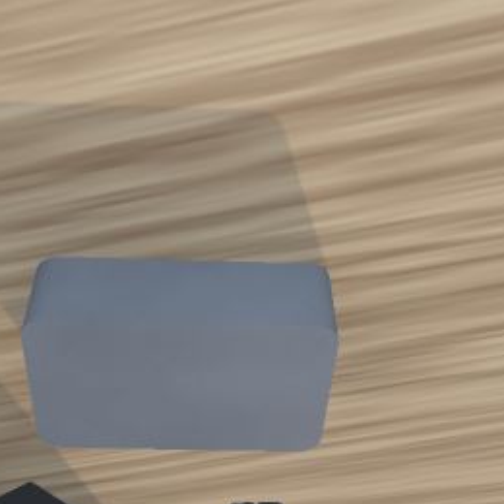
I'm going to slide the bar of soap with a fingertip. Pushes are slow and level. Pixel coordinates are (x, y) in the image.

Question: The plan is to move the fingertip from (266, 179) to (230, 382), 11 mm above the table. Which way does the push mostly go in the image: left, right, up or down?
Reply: down

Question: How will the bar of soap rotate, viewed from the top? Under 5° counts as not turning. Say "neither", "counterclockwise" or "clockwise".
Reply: clockwise
